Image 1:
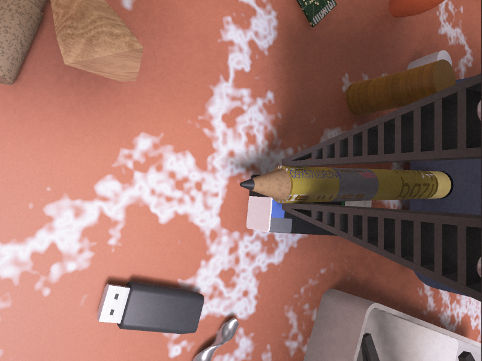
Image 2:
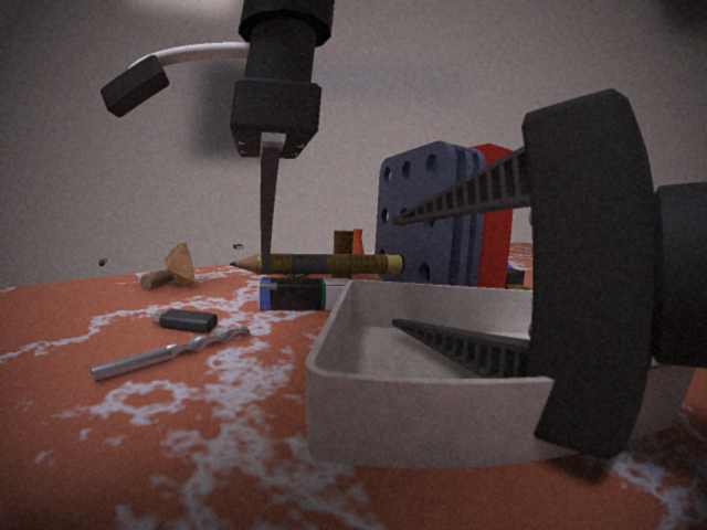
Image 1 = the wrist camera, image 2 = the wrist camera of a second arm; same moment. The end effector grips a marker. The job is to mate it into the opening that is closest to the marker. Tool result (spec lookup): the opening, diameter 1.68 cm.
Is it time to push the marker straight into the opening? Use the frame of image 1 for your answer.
Yes. It's lined up and straight, so slide it straight in.
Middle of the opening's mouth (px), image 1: [439, 184]
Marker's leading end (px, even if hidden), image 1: [438, 184]
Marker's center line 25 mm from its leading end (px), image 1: [413, 184]
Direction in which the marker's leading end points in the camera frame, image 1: [0.84, 0.01, 0.54]
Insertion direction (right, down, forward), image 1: [0.84, 0.00, 0.54]
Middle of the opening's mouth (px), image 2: [400, 264]
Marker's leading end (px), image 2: [399, 264]
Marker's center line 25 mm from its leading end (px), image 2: [372, 264]
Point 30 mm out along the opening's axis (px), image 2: [367, 264]
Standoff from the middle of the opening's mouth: 1.1 mm
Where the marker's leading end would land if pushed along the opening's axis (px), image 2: [400, 264]
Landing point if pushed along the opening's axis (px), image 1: [439, 184]
